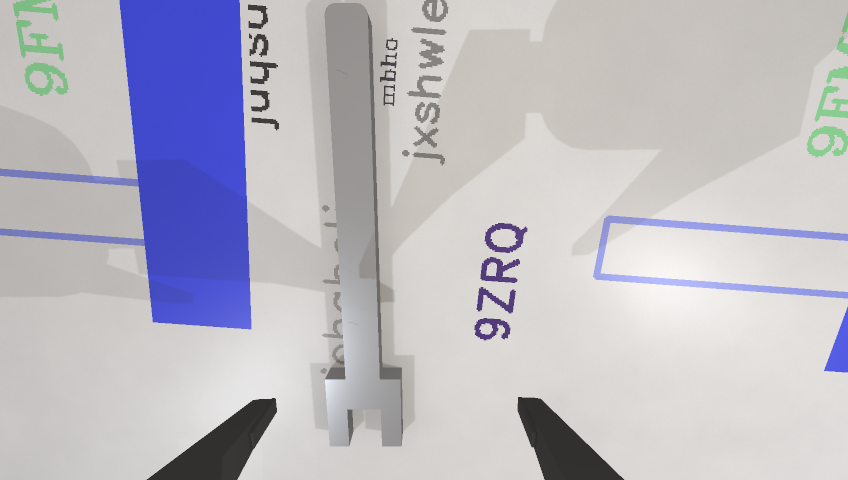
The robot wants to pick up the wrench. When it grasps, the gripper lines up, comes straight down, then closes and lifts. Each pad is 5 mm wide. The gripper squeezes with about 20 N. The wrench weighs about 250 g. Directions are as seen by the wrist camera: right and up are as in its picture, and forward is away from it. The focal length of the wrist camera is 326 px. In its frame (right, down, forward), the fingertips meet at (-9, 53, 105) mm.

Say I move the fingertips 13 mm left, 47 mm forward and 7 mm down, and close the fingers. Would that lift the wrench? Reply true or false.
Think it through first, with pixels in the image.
Open fingertips: (294, 369) and (461, 368)
Their height above the table: 6 mm
Way in: clear.
The fingers overlap it by 3 mm from their tips.
Width at the pads: 15 mm
Once gripped, the pads press on it head-on.
Weight: about 250 g
Center of mass: (360, 272), 46 mm horizontally from the middle of where it's gripped
The pads can hold that.
Answer: true
